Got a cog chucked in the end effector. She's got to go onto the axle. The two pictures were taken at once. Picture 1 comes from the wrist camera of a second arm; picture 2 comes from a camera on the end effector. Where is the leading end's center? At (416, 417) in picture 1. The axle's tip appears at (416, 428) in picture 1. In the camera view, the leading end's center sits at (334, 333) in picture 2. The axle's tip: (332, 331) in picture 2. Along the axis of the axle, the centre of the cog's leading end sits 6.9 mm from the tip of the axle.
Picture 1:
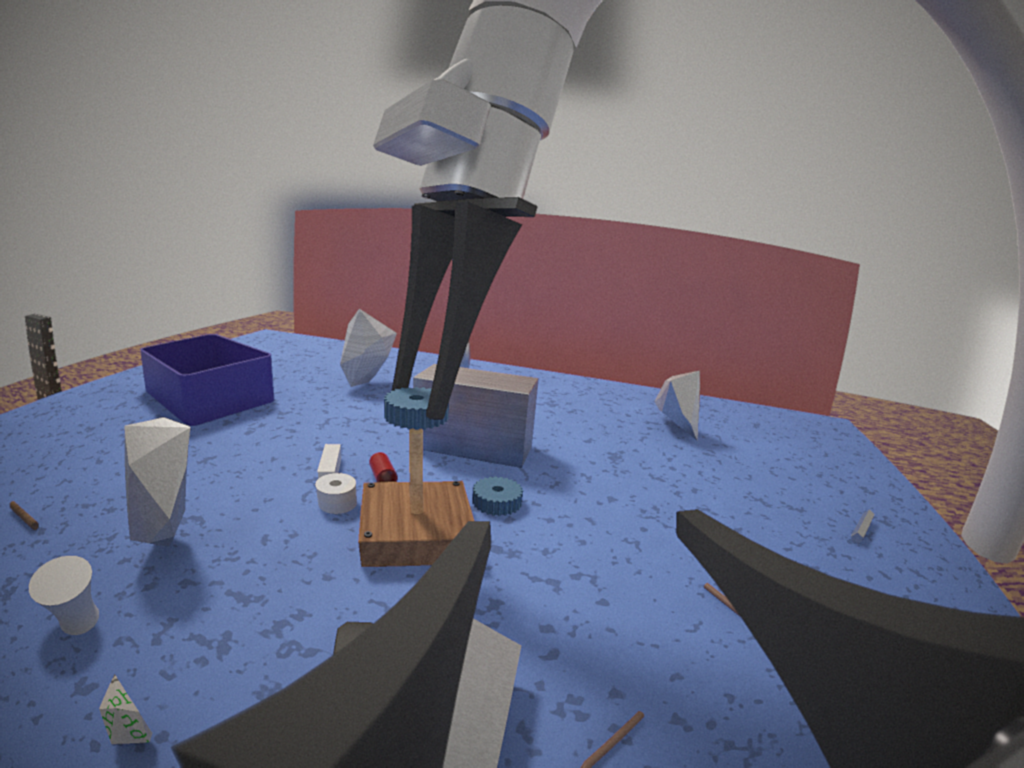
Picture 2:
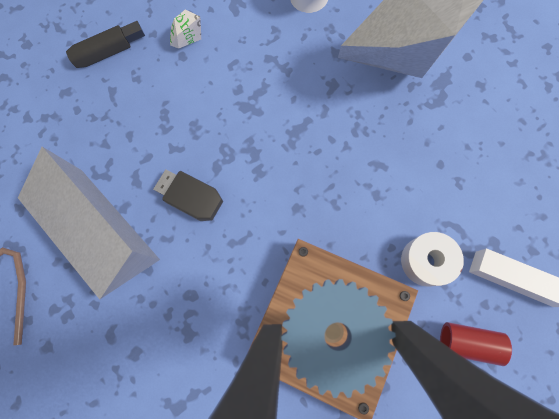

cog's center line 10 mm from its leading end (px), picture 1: (416, 400)
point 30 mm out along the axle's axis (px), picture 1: (416, 376)
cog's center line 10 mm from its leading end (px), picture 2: (337, 336)
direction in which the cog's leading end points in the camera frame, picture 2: [0.05, 0.24, 0.97]
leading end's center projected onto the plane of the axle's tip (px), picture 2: (333, 331)
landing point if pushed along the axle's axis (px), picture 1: (416, 428)
